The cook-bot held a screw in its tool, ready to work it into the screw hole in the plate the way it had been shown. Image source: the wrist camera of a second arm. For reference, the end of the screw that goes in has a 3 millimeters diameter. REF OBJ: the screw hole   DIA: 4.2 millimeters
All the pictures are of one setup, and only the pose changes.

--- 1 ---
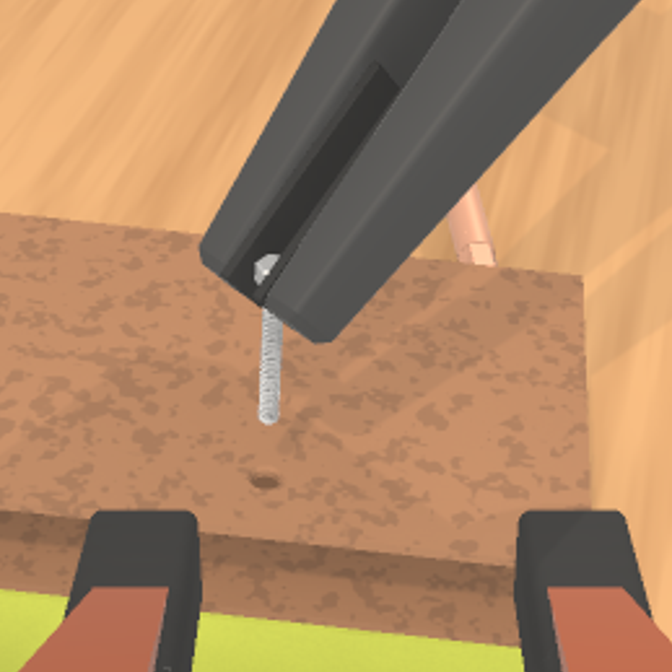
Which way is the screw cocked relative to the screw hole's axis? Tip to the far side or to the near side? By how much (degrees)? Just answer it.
0 degrees
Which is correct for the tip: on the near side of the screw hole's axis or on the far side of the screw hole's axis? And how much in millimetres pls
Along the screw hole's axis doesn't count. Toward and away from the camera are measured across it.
0 mm
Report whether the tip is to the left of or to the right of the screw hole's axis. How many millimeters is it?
0 mm
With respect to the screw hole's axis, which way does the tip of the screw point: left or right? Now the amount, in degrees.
0 degrees
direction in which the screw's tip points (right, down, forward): [-0.07, 0.75, 0.66]

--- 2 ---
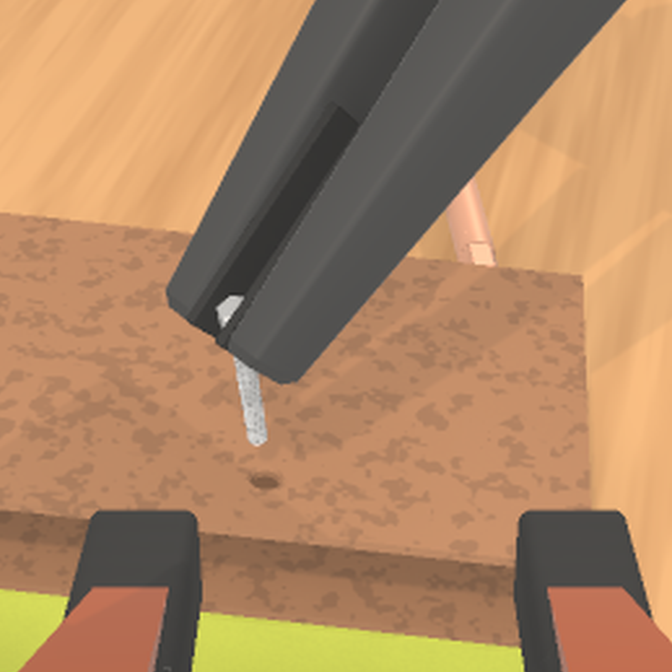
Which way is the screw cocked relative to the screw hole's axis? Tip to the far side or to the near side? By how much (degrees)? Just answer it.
8 degrees to the far side
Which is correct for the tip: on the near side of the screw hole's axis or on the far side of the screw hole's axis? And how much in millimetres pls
2 mm to the far side
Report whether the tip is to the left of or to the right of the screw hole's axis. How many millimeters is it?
1 mm left
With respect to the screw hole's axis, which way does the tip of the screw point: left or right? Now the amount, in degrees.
8 degrees right
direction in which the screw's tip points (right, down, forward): [0.06, 0.64, 0.76]
